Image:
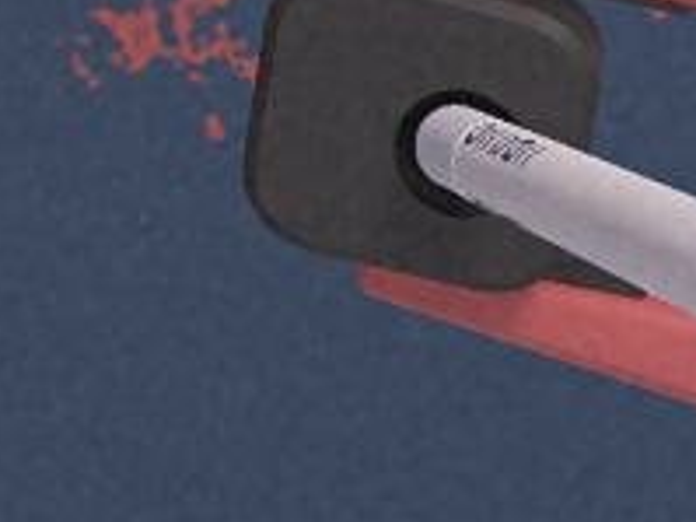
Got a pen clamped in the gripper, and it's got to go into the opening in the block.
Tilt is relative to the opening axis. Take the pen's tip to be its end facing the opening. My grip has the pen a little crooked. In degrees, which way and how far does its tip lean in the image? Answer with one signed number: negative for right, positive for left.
22°
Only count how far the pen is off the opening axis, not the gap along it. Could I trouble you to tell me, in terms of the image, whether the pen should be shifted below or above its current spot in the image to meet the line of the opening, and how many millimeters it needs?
Below, 1.3 mm
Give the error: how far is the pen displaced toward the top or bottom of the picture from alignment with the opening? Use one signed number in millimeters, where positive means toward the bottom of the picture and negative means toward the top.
-1.3 mm
